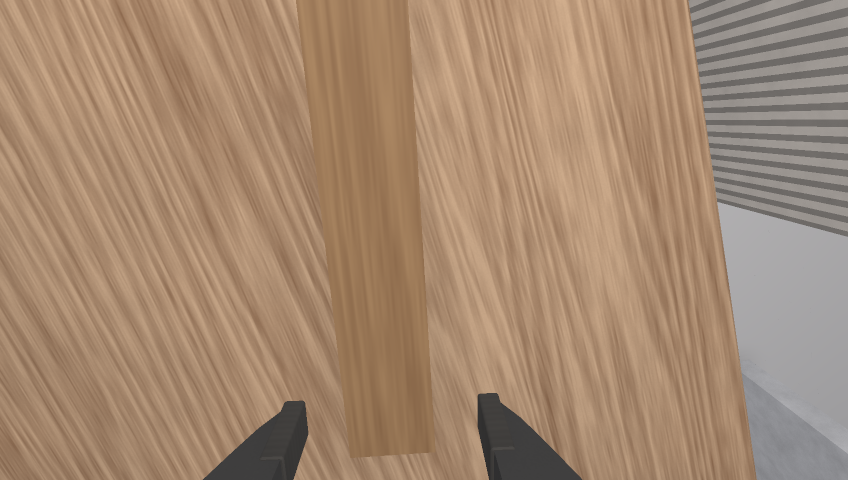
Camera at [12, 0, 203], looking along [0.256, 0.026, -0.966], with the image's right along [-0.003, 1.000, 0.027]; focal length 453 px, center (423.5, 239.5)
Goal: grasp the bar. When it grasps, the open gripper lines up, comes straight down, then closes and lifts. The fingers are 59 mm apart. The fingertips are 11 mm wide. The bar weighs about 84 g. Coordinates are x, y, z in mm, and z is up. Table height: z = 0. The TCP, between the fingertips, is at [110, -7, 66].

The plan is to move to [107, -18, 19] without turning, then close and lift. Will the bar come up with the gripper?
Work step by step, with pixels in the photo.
Open fingertips: [305, 344] and [438, 339]
Their height above the table: 19 mm
Way in: clear.
Between the pads: nothing. They close 3 mm short of it.
Answer: No

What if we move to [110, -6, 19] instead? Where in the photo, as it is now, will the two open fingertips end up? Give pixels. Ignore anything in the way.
[332, 350] and [464, 345]

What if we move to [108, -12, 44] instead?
[305, 378] and [456, 372]
